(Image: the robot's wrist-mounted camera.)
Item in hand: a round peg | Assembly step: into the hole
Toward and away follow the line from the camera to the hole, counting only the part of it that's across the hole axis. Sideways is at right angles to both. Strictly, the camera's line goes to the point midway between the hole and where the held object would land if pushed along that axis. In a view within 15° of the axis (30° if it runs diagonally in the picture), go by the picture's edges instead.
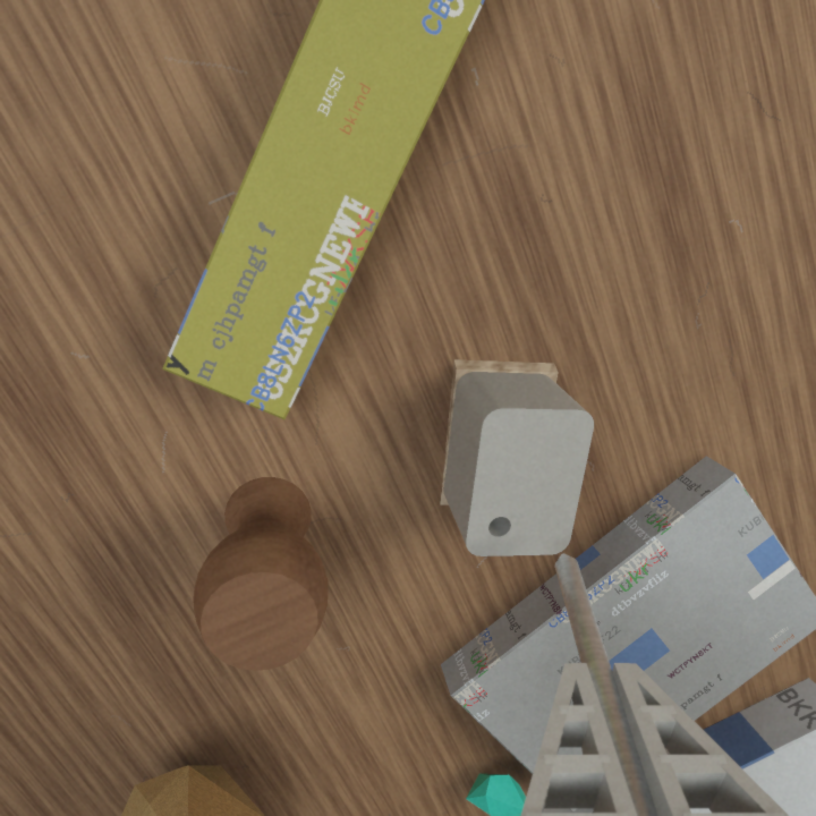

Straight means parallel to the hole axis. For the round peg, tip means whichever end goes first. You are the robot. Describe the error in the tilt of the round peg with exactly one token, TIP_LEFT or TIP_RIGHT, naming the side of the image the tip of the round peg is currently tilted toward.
TIP_RIGHT
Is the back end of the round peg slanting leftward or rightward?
It slants leftward.
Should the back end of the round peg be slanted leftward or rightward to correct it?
It should be slanted rightward.
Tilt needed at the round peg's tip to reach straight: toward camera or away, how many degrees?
Away, 3°
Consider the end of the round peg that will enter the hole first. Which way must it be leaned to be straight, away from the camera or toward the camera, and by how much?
Away from the camera, 3°
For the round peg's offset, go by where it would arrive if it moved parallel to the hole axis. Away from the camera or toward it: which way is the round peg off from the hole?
away
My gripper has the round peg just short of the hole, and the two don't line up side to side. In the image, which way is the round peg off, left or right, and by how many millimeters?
Right, 9.5 mm
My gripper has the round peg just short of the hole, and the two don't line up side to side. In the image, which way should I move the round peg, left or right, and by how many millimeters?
Left, 9.5 mm
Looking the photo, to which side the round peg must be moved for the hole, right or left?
Left
